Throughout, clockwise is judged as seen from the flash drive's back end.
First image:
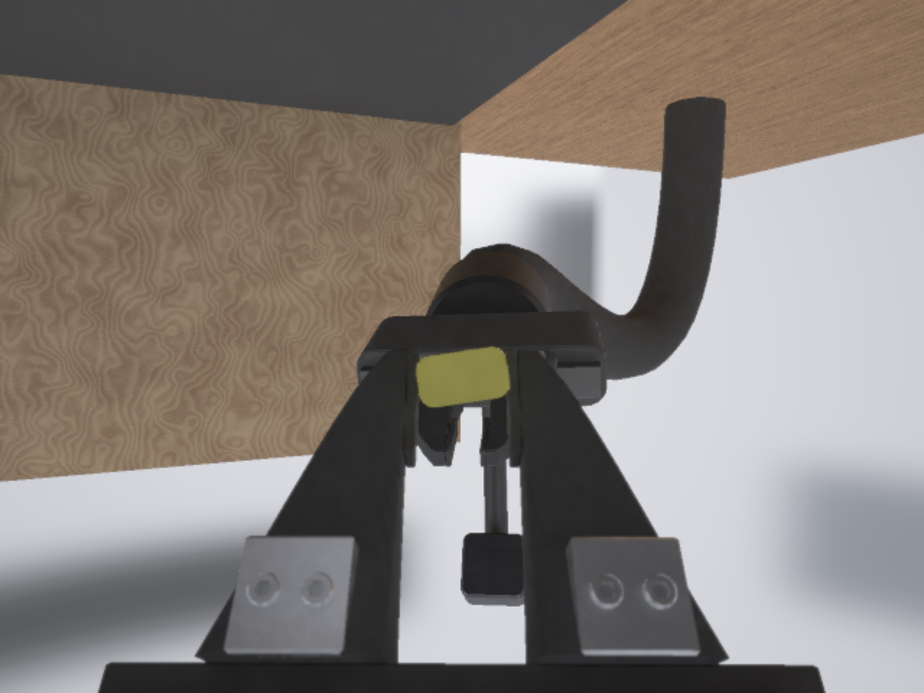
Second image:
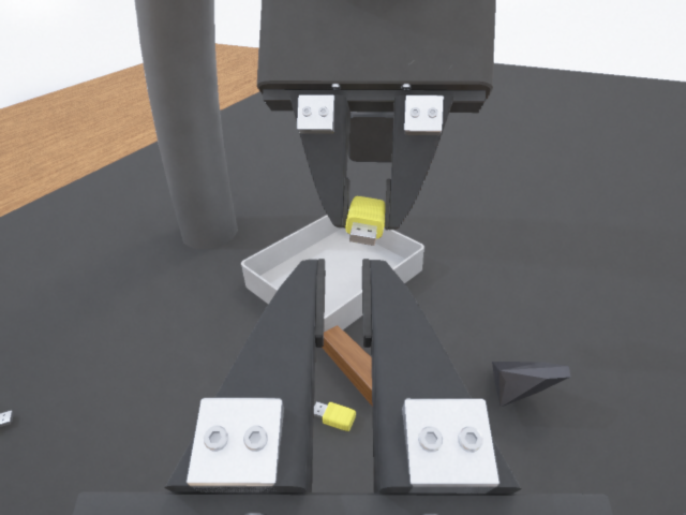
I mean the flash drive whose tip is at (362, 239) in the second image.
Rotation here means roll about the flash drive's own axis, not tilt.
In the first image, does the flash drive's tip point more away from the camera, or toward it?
Away
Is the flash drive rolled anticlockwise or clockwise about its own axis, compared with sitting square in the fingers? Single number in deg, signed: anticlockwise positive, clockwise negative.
9
